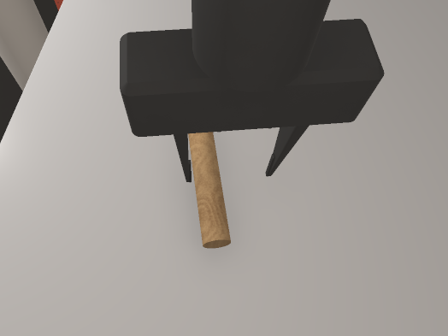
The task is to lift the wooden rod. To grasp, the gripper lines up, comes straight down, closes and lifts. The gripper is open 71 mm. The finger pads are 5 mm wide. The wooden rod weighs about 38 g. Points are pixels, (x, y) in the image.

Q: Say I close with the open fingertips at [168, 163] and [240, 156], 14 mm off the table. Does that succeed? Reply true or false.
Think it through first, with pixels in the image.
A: Way in: clear.
The fingers overlap it by 11 mm from their tips.
Width at the pads: 24 mm
Once gripped, the pads press on it about 5° from head-on.
Weight: about 38 g
Center of mass: [207, 178], 19 mm horizontally from the middle of where it's gripped
The pads can hold that.
Answer: true
